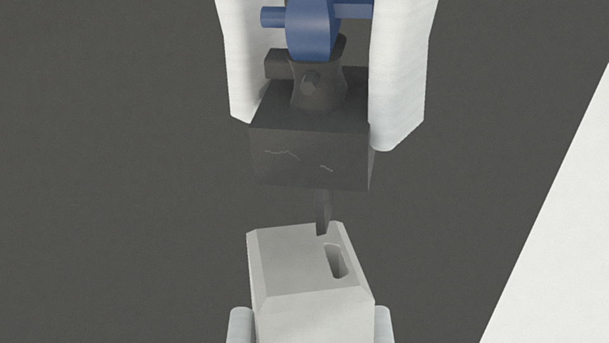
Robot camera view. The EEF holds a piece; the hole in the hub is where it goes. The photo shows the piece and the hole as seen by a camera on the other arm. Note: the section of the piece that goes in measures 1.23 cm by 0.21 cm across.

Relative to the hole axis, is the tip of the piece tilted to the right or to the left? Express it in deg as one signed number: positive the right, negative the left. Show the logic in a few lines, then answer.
Tip at (325, 218)
30 mm back along its center line: (319, 101)
If it were straight, that would be at (323, 89)
The difference has a component of 3.8 px to the left
At about 5.11 px/mm, that's 3.8 / 5.11 = 0.7 mm
Its rear end leans asin(0.7 / 30) = 1° that way, so its tip points to the right
Final answer: 1

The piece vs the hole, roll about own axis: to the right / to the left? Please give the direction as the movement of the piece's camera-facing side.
left

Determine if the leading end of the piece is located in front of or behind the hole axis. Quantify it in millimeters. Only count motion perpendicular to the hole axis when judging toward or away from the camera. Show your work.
Tip at (325, 218), hole at (335, 259)
Gap along the axis ≈ 9.7 mm
Pushed straight in, it lands at (326, 254)
Its miss has a component of 4.5 px away from the viewer
Scale that way ≈ 2.53 px/mm
Offset = 4.5 / 2.53 = 1.8 mm
Final answer: behind, 1.8 mm

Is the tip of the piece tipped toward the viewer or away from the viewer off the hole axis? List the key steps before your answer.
If it were straight, the piece would be seen about 59° from end-on
It's seen about 49° from end-on
Its rear end leans 59 - 49 = 10° toward the viewer, so its tip points away from the viewer
Final answer: away

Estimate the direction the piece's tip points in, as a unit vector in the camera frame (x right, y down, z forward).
[0.06, 0.80, 0.60]
